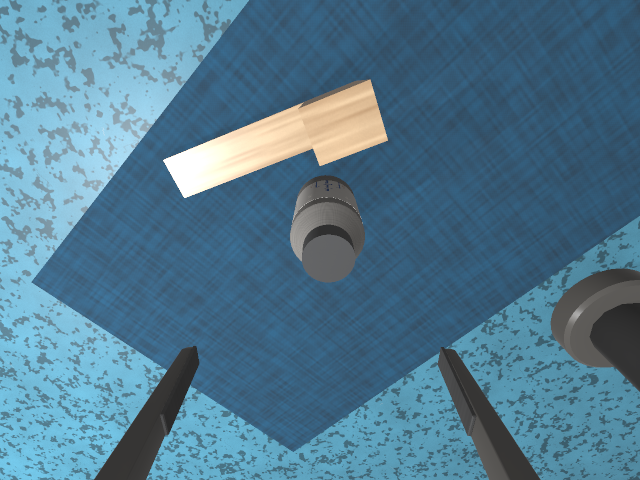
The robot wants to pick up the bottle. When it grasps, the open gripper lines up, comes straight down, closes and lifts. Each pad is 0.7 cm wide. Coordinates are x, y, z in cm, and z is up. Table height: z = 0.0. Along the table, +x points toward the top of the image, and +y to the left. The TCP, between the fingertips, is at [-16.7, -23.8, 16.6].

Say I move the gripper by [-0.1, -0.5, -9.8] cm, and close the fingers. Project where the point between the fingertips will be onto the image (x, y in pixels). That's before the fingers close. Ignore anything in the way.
[327, 236]

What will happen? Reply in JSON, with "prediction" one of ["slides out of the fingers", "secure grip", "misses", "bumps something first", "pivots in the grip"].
{"prediction": "secure grip"}

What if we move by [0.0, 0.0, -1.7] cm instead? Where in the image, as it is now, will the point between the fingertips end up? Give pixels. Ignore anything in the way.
[318, 321]

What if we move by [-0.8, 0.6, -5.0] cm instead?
[305, 291]

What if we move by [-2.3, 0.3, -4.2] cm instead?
[311, 330]

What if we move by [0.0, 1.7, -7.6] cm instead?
[286, 250]
